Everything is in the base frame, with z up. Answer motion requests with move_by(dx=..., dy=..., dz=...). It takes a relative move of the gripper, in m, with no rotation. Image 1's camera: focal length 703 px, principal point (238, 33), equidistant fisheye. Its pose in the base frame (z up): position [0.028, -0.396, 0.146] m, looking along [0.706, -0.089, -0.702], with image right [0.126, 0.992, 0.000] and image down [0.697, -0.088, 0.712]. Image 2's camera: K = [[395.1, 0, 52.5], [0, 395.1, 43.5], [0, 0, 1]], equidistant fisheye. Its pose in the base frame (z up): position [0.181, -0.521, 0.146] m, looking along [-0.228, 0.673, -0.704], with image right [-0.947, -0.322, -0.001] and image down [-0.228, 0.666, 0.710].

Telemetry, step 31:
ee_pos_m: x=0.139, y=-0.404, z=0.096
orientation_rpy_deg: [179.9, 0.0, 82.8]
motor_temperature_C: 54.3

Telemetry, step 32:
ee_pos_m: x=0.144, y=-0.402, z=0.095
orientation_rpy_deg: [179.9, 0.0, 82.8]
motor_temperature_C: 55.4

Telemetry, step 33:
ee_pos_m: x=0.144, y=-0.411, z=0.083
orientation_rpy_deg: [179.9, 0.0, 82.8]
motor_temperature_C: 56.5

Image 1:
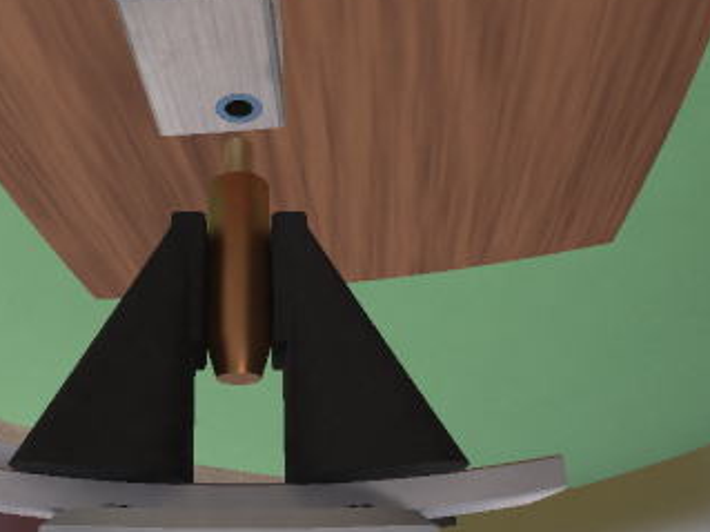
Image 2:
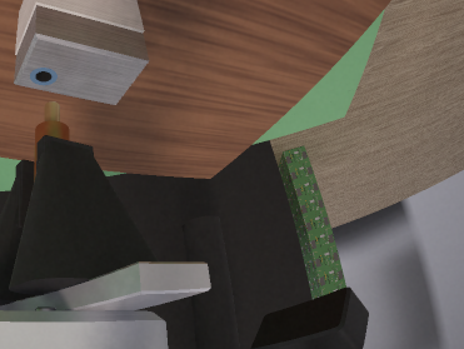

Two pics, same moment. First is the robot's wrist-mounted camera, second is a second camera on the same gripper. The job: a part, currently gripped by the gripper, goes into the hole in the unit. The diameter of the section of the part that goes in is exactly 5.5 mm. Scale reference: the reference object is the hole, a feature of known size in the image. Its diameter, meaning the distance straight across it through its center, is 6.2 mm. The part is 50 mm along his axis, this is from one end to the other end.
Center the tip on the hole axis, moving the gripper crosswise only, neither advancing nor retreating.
move_by(dx=0.004, dy=0.000, dz=0.000)
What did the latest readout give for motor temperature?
56.5 C
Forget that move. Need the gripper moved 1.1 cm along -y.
move_by(dx=0.000, dy=-0.011, dz=0.000)
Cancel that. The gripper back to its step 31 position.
move_by(dx=-0.005, dy=0.007, dz=0.013)
